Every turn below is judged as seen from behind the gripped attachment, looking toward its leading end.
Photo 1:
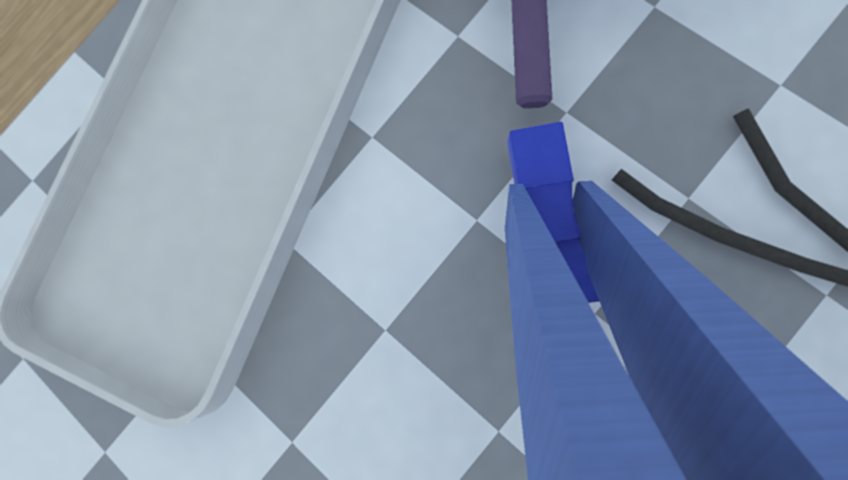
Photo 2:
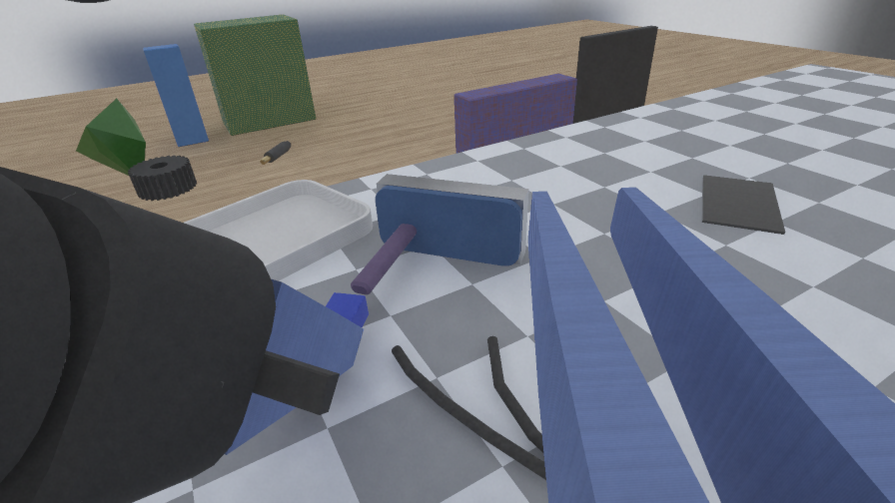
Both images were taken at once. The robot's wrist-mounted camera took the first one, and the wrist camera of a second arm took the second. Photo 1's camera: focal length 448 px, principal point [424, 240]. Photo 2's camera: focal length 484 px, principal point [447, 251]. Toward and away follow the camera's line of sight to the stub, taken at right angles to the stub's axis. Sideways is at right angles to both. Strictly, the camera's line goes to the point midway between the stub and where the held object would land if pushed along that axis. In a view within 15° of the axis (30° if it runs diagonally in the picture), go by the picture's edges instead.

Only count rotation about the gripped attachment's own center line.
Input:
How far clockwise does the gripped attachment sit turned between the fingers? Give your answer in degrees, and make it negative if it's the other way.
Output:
-8
